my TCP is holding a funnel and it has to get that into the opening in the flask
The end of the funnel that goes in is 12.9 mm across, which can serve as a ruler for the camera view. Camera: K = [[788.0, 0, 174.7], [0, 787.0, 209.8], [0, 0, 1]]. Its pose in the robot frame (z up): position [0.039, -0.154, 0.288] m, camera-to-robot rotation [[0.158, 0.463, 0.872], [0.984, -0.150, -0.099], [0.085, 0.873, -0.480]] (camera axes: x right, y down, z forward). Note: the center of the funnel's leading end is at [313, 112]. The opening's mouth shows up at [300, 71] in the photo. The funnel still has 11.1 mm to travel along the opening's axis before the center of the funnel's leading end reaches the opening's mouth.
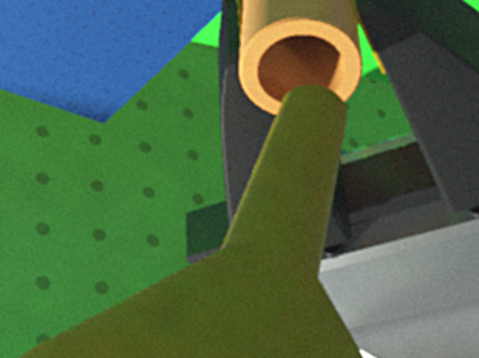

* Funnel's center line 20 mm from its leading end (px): [288, 199]
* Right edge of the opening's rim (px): [344, 68]
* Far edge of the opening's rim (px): [301, 105]
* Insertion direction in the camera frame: [0.10, -0.71, 0.70]
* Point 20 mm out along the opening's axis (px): [302, 151]
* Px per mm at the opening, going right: 6.1
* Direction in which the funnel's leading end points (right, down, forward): [0.29, -0.68, 0.67]
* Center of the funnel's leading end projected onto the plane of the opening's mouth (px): [312, 70]
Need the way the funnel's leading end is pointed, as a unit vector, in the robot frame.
[0.31, 0.33, -0.89]
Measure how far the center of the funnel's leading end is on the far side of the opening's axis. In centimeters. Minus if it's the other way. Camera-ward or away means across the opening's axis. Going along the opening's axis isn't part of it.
0.0
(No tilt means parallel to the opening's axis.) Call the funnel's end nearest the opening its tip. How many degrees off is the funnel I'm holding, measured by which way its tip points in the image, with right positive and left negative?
11.5°
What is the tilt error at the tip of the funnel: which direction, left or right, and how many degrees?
Right, 11.5°
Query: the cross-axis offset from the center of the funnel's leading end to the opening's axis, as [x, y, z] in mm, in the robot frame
[0.1, -1.9, -0.2]
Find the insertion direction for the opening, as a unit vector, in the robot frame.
[0.29, 0.13, -0.95]
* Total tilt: 11.6°
